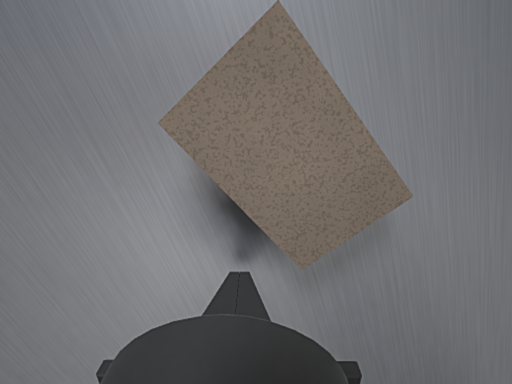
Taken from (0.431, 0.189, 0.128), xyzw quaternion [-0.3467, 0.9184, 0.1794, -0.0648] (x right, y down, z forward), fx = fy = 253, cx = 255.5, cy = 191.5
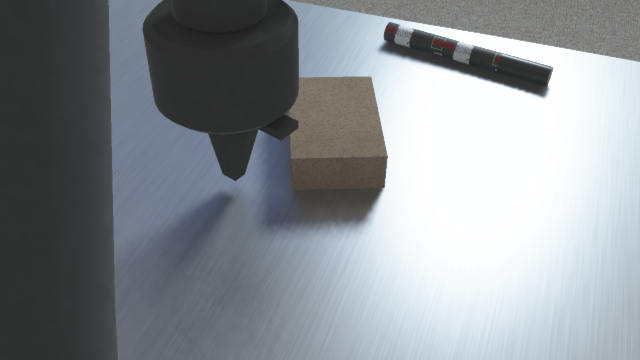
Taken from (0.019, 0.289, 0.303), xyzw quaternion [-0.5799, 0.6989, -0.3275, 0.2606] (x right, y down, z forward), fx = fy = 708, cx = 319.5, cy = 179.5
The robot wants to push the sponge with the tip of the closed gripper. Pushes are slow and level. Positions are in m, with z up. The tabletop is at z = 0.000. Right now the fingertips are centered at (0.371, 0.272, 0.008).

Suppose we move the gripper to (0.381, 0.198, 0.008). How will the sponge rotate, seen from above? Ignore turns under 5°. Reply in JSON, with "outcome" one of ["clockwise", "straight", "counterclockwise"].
{"outcome": "counterclockwise"}
